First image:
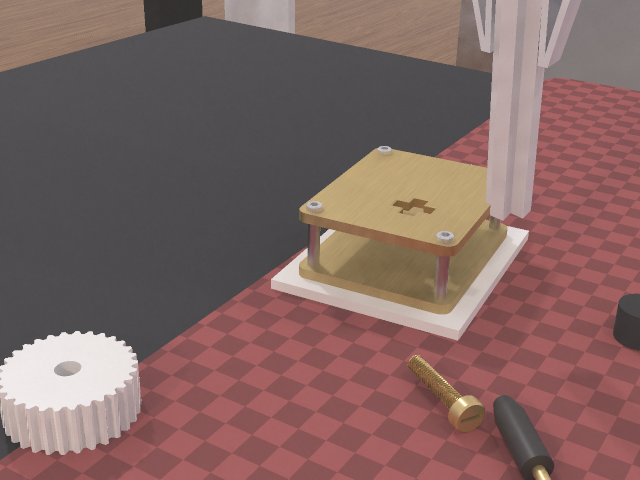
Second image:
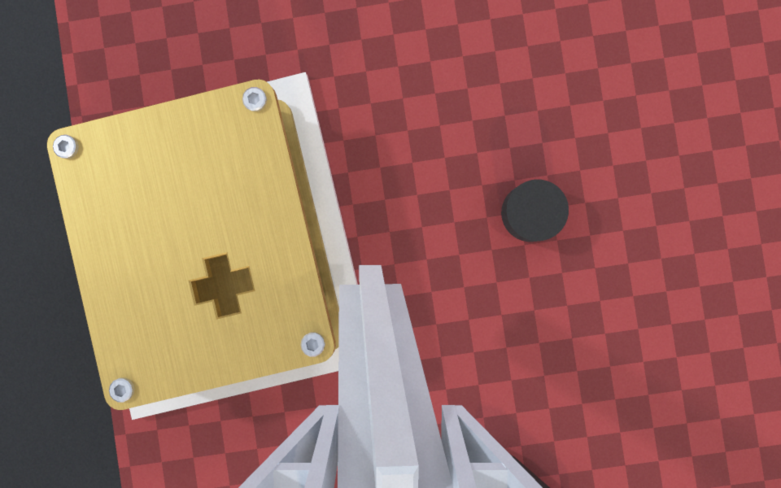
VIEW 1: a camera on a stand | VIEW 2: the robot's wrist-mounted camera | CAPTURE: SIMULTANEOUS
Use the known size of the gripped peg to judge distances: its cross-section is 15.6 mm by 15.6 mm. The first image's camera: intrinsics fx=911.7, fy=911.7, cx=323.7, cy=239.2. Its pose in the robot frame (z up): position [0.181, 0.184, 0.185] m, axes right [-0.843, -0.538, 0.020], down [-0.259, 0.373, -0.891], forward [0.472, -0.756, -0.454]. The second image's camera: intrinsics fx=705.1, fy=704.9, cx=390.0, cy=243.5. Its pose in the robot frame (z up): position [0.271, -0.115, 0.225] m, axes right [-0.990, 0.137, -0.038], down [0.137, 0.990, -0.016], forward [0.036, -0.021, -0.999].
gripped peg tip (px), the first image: (507, 207)
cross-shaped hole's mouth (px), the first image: (413, 206)
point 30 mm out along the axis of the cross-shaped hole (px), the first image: (418, 134)
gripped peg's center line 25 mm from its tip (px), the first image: (511, 153)
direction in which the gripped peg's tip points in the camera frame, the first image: [0.08, 0.73, 0.68]
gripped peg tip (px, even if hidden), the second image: (370, 293)
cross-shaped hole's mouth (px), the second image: (221, 285)
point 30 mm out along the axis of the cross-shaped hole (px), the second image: (185, 291)
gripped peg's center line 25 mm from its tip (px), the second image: (374, 331)
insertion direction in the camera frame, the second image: [0.04, 0.02, 1.00]
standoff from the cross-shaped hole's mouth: 13 mm
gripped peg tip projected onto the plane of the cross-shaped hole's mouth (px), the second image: (373, 291)
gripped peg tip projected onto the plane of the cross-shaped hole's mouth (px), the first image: (503, 239)

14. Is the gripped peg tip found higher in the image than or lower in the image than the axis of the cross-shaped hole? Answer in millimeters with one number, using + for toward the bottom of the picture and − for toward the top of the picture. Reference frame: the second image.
+1

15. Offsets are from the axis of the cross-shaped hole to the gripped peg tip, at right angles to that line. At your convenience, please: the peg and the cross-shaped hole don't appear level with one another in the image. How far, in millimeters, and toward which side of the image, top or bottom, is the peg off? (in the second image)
Toward the bottom, 1 mm

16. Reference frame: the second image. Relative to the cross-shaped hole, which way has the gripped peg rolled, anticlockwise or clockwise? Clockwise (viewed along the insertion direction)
clockwise

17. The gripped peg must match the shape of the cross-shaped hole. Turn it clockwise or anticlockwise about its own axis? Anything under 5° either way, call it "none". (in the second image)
anticlockwise

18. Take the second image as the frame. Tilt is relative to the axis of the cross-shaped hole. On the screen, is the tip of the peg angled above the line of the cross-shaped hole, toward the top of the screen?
Yes

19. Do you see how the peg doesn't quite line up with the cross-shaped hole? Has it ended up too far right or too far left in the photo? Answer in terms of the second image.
It's ended up too far right.

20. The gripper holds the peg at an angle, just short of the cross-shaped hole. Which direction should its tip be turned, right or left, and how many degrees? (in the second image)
Right, 6 degrees

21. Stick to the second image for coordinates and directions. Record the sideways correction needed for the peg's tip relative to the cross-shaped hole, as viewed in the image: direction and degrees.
Right, 6°
